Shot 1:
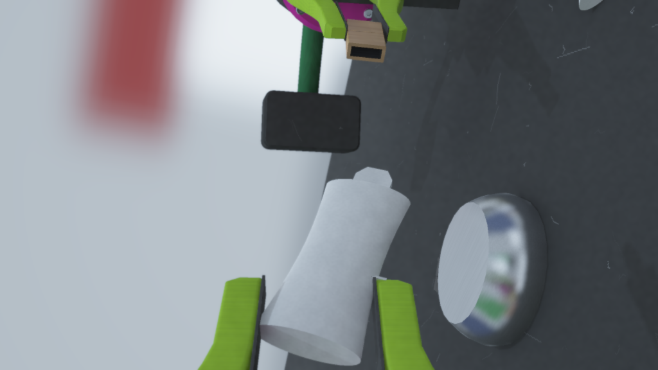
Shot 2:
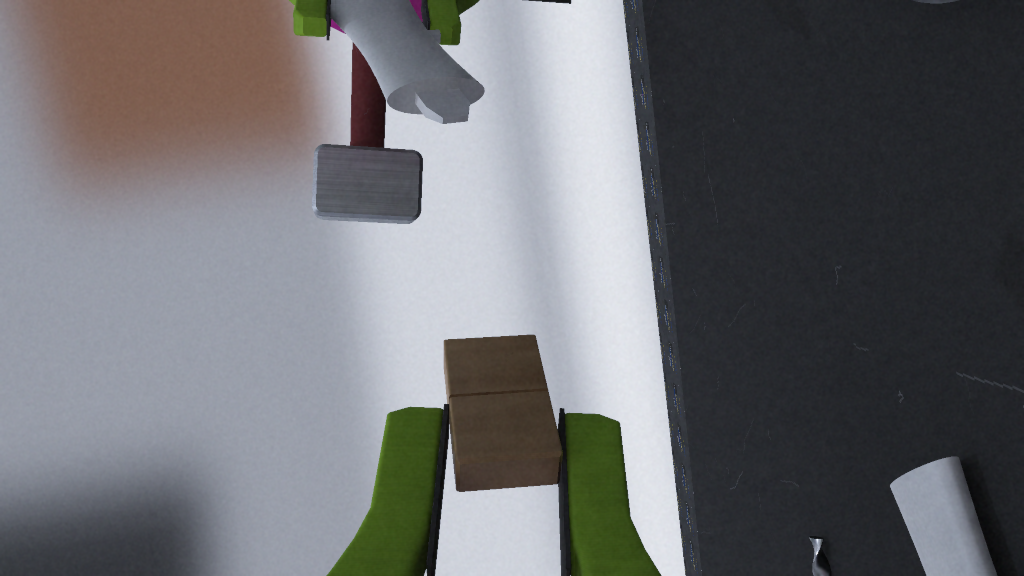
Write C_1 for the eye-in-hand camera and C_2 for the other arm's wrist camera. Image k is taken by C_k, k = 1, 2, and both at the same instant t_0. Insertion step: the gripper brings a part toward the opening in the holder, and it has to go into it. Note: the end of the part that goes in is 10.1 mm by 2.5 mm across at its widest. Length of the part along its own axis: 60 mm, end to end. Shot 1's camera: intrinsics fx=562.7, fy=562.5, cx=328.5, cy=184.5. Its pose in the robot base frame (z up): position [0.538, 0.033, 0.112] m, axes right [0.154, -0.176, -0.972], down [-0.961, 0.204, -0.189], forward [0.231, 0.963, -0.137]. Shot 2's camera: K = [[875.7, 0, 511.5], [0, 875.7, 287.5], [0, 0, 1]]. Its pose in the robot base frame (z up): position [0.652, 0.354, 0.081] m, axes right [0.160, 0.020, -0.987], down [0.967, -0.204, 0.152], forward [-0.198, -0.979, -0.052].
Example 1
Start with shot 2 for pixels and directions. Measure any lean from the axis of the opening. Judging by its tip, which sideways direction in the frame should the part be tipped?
Left

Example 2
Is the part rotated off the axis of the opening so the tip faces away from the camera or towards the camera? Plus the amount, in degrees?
away, 6.7 degrees

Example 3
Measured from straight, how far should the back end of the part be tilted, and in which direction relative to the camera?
6.7°, away from the camera

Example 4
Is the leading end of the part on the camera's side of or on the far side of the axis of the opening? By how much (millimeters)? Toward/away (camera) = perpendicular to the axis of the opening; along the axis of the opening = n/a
camera's side, 5 mm

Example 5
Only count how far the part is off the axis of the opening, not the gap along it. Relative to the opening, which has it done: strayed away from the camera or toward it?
toward

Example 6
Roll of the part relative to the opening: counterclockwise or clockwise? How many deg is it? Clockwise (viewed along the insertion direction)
counterclockwise, 4.7 degrees

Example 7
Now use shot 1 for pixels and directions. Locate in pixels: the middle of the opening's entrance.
(366, 52)

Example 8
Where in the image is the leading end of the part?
(377, 171)

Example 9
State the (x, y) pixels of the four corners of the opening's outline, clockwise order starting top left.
(351, 46), (382, 49), (380, 59), (350, 56)

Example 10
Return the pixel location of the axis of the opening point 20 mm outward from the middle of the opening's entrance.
(369, 76)

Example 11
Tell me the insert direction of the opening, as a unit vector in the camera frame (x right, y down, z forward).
[0.00, -0.60, 0.80]

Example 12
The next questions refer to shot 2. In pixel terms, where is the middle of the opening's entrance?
(489, 353)

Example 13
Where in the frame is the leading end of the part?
(455, 119)

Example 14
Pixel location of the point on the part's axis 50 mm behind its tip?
(379, 21)

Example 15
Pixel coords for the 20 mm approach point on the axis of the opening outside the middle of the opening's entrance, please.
(476, 275)

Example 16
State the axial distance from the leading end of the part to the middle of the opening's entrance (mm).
68 mm

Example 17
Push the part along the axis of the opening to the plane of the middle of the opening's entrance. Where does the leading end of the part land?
(491, 328)

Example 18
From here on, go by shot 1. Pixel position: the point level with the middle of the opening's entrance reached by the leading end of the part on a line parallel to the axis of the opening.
(364, 65)
